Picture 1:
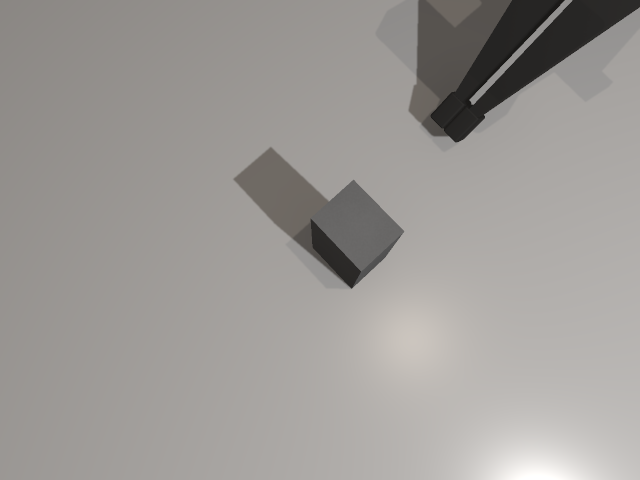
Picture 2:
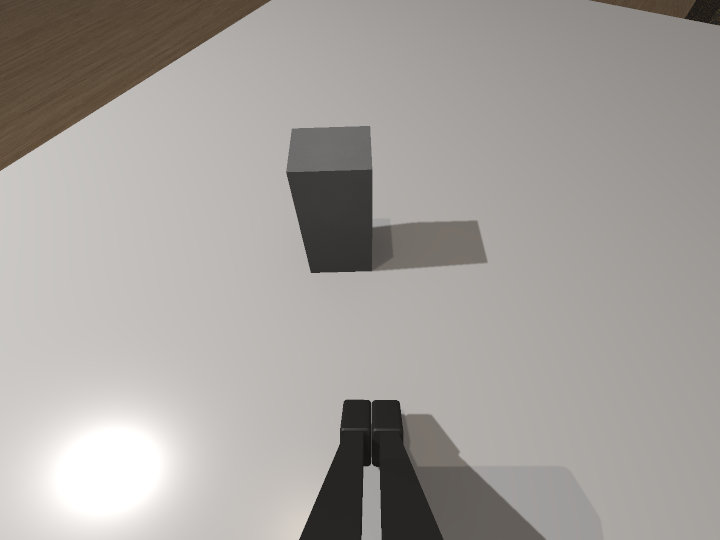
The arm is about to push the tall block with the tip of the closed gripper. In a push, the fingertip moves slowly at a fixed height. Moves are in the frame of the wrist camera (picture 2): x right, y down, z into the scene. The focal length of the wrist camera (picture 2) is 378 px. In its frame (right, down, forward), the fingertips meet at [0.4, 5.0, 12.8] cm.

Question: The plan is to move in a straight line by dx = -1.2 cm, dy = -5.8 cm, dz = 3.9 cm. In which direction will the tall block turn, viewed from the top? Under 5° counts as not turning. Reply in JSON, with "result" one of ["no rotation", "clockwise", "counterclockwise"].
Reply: {"result": "no rotation"}

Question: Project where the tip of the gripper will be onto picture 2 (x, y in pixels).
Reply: [341, 250]

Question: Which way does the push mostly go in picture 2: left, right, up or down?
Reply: up
